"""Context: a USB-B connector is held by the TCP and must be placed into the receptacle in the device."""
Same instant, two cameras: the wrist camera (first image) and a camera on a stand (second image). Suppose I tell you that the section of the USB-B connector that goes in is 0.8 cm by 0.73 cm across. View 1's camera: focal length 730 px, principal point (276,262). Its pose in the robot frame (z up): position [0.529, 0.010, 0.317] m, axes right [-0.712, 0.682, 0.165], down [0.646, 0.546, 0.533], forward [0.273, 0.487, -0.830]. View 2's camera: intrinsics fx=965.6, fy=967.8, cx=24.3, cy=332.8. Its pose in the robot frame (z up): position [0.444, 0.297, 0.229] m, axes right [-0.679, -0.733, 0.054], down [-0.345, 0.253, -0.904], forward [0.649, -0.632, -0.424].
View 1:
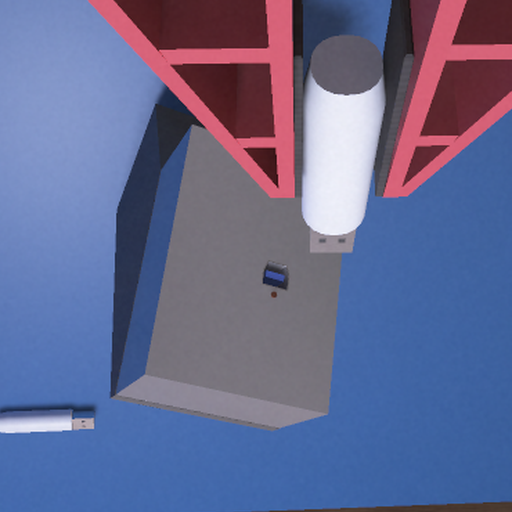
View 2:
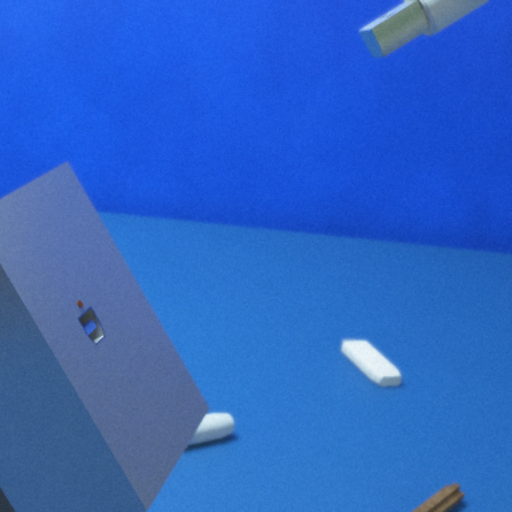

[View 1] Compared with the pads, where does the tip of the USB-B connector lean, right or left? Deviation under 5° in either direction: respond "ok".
ok
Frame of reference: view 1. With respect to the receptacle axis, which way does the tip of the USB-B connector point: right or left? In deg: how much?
26° right
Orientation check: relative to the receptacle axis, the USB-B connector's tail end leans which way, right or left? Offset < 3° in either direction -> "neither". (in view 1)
Left
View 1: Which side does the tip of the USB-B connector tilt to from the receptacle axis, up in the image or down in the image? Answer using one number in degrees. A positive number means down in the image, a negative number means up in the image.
2
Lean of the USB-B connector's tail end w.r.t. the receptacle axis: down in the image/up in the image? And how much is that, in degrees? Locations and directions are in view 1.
2° up
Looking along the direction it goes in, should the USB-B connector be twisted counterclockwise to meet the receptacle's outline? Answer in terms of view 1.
No.
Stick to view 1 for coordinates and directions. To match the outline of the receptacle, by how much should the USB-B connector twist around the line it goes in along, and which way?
Clockwise, 6°.
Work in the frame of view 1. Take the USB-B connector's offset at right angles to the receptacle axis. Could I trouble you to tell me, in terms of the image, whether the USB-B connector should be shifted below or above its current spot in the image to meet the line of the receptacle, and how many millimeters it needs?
Above, 23.5 mm
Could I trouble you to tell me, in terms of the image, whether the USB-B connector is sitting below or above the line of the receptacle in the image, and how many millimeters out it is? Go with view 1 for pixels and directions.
Below, 23.5 mm
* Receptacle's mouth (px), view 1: (276,275)
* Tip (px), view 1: (330,235)
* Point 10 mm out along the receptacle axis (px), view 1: (289,265)
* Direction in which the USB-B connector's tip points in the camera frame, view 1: [0.03, 0.38, 0.93]
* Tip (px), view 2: (371,44)
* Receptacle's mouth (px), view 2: (92,326)
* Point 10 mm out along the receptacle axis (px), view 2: (123,311)
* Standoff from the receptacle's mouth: 86.5 mm
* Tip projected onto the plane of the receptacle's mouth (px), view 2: (77,211)
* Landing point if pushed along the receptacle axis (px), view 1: (188,337)
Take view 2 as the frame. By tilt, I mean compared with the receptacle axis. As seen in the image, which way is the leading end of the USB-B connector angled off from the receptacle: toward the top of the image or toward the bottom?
bottom
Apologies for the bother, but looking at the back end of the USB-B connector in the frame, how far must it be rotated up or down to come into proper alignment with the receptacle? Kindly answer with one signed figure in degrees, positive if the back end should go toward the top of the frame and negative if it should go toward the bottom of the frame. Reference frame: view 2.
-4°
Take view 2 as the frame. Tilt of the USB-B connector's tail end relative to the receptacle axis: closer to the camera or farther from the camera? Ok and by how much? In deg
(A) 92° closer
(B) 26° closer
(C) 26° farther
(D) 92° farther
C
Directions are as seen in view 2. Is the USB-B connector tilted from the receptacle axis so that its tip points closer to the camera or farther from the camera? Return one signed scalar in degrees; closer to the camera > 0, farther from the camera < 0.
26
